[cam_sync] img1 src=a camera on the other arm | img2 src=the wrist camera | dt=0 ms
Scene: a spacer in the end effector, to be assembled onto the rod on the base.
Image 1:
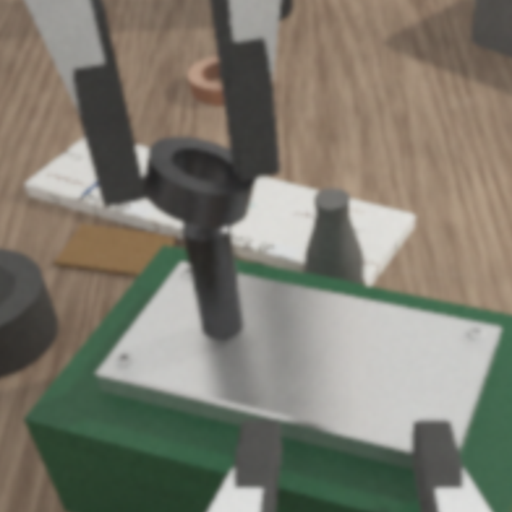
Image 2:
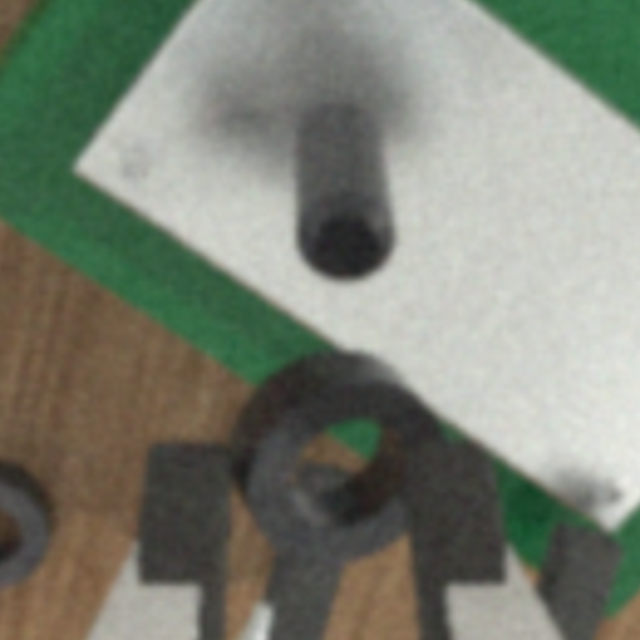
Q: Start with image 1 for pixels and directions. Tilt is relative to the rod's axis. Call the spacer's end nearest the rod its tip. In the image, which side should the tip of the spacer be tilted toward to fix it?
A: Right
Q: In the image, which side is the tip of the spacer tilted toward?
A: Left
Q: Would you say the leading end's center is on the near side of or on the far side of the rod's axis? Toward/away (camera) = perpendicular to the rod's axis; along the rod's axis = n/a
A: near side
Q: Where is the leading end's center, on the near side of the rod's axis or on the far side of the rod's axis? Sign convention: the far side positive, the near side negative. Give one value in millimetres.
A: -16.1
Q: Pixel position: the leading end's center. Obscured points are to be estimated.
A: (196, 199)
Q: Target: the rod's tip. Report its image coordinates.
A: (204, 218)
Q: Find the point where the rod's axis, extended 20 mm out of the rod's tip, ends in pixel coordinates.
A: (190, 137)
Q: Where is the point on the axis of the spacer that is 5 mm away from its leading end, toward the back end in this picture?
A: (200, 177)
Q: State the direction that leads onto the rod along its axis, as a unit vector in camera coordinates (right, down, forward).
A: [0.03, 0.65, 0.76]
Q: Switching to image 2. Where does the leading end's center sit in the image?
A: (323, 439)
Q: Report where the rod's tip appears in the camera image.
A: (346, 244)
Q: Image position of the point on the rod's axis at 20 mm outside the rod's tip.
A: (352, 322)
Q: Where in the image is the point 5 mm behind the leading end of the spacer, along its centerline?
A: (340, 462)
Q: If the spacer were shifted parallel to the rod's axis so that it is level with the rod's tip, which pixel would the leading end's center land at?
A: (321, 373)
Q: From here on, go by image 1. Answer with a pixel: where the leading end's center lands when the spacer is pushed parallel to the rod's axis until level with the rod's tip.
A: (207, 260)
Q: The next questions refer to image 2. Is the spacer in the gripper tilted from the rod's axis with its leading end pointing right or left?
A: left
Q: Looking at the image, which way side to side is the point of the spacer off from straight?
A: Left
